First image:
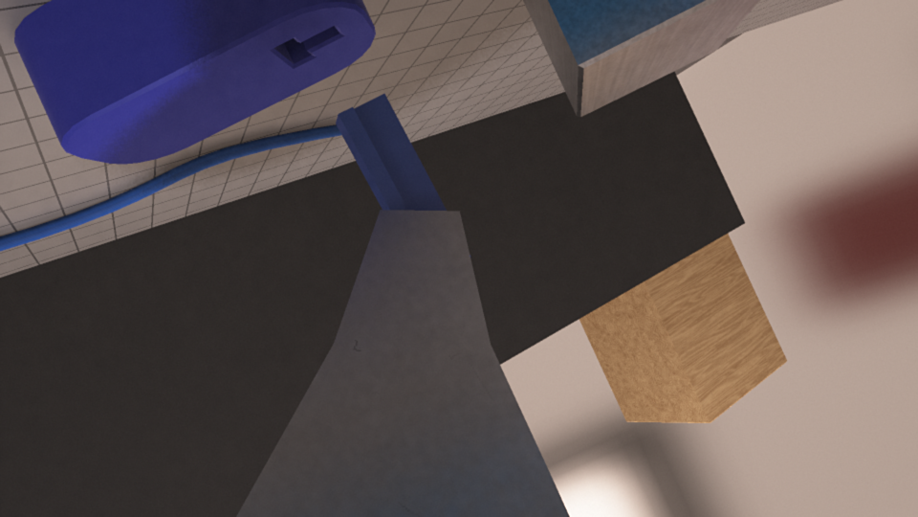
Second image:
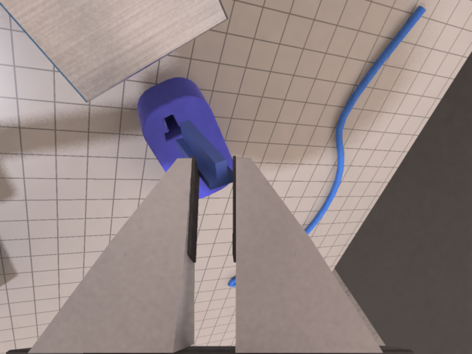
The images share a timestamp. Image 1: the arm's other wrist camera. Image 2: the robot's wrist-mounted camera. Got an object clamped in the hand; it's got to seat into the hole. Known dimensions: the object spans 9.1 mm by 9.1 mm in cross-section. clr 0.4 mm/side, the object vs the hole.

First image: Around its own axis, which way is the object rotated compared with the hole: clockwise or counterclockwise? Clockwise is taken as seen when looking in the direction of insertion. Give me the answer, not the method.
Clockwise

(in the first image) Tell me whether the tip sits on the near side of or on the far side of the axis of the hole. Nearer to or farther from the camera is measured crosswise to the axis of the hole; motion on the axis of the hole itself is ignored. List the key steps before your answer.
The first image: tip at [360, 107], hole at [311, 45]
The second image: tip at [186, 132], hole at [172, 126]
Let g be the gap along the axis, d the offset away from the first image's camera, and s the offset to the right in the first image
s ≈ 3.2 mm
In the first image it looks 12.2 mm out along the axis: 0.92 g + 0.38 d - 0.01 s = 12.2
In the second image it looks 4.0 mm across the axis (right is positive): 1.0 d + 0.03 s = 4.0
Solving: g = 11.7 mm, d = 3.9 mm
Answer: Far side

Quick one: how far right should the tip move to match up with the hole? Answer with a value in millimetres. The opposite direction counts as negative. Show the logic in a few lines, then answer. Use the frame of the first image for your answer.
Tip at [360, 107], hole at [311, 45]
Gap along the axis ≈ 11.6 mm
Pushed straight in, it lands at [332, 46]
Its miss has a component of 18.7 px right
Scale that way ≈ 5.91 px/mm
Offset = 18.7 / 5.91 = 3.2 mm
Answer: -3.2

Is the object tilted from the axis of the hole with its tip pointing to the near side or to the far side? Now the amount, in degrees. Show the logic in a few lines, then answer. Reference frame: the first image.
Tip at [360, 107]
20 mm back along its center line: [415, 209]
If it were straight, that would be at [408, 212]
The difference has a component of 1.9 px to the far side
At about 0.64 px/mm, that's 1.9 / 0.64 = 3.0 mm
Its tail end leans asin(3.0 / 20) = 9° that way, so its tip points to the near side
Answer: Near side, 9°
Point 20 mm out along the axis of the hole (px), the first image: [361, 154]
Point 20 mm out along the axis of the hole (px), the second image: [183, 154]
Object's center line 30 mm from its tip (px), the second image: [219, 170]
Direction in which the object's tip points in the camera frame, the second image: [-0.45, -0.50, 0.74]
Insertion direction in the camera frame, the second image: [-0.32, -0.60, 0.73]
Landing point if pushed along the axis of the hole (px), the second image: [179, 117]
